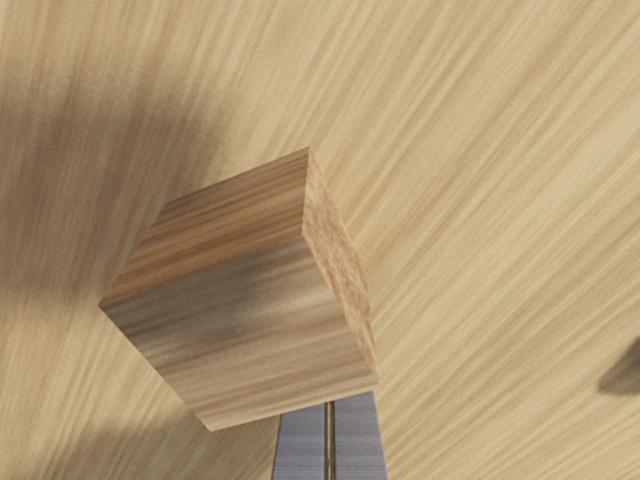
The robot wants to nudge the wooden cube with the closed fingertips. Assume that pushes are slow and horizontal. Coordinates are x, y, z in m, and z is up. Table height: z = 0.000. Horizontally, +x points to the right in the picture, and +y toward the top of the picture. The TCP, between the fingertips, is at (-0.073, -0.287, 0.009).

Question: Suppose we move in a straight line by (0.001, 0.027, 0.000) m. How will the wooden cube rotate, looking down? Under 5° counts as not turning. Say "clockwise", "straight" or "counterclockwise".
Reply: counterclockwise

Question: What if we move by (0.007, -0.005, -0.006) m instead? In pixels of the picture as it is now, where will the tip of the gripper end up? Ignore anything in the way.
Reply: (356, 377)
